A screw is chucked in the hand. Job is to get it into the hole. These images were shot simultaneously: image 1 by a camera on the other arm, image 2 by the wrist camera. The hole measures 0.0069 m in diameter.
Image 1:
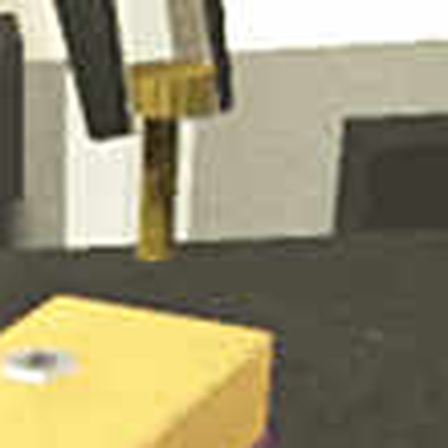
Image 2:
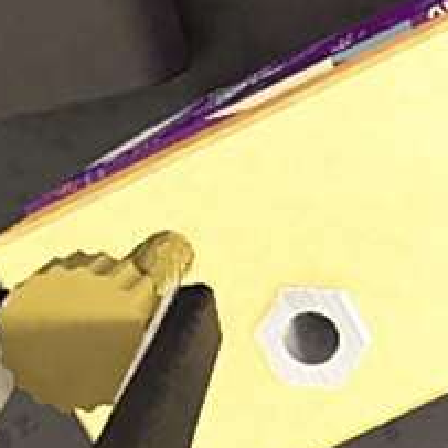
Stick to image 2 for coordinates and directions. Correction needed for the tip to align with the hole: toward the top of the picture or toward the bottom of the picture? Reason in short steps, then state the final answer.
Tip at [169, 254], hole at [311, 338]
Gap along the axis ≈ 20.5 mm
Pushed straight in, it lands at [221, 209]
Its miss has a component of 129.9 px toward the top of the picture
Scale that way ≈ 8.03 px/mm
Offset = 129.9 / 8.03 = 16.2 mm
So: down
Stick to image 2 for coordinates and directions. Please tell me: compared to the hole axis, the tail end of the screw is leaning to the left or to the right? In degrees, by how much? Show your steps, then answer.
Tip at [169, 254]
20 mm back along its center line: [103, 313]
If it were straight, that would be at [105, 310]
The difference has a component of 2.7 px to the left
At about 10.39 px/mm, that's 2.7 / 10.39 = 0.3 mm
Its tail end leans asin(0.3 / 20) = 1° that way, so its tip points to the right
So: left, 1 deg
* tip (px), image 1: [156, 255]
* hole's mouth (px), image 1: [39, 360]
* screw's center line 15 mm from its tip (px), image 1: [159, 157]
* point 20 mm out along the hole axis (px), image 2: [270, 395]
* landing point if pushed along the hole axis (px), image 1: [151, 378]
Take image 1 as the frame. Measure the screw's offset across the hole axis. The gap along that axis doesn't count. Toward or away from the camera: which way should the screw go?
Away from the camera
